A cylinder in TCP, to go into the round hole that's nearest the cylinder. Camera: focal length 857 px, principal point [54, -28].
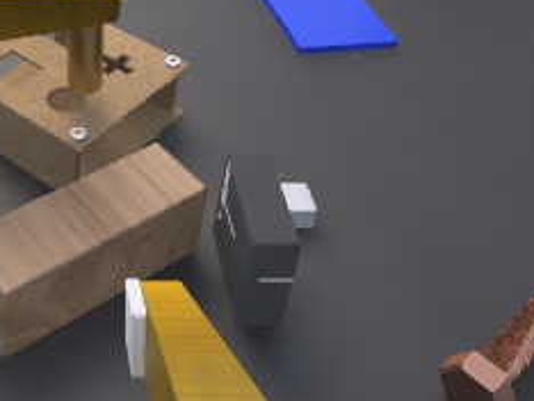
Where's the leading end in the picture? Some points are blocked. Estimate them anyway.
[84, 83]

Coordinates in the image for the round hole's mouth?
[66, 99]

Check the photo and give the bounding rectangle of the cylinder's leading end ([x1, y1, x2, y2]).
[67, 72, 102, 94]

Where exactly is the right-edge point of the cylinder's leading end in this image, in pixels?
[102, 83]

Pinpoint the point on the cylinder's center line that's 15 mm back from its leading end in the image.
[85, 53]

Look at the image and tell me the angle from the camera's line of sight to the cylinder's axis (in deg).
50

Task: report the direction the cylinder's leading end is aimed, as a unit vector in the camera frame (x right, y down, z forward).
[0.01, 0.84, 0.54]

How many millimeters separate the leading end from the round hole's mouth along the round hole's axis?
8 mm

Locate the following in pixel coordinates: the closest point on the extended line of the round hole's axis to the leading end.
[66, 84]
